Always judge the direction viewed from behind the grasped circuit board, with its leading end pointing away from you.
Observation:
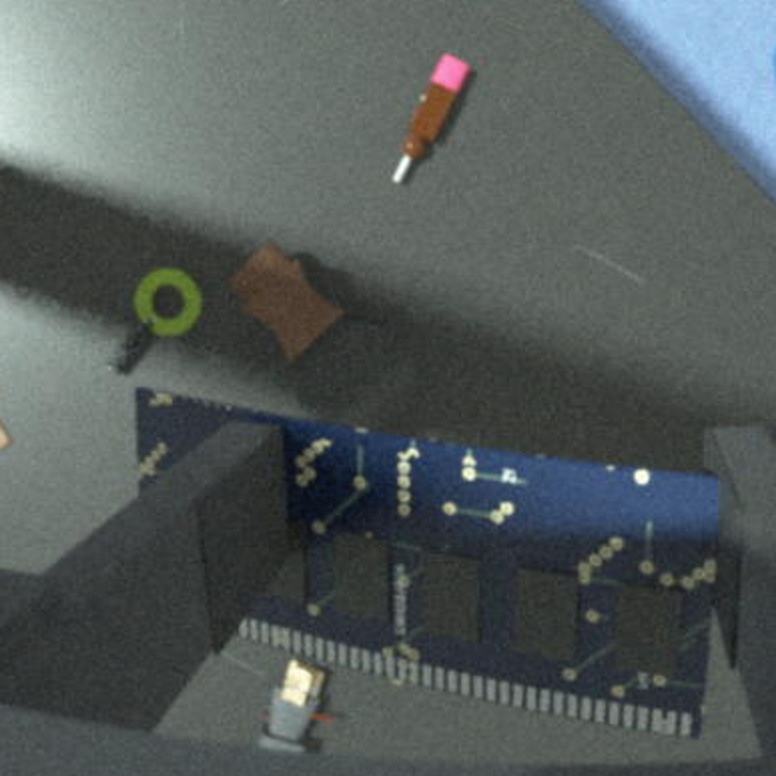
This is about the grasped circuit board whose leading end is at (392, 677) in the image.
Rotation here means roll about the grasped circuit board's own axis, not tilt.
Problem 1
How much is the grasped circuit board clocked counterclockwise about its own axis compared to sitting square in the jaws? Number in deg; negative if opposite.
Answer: -17

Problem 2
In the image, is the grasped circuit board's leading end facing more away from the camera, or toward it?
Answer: away

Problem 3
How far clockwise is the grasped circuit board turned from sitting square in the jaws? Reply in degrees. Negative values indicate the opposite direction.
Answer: 17
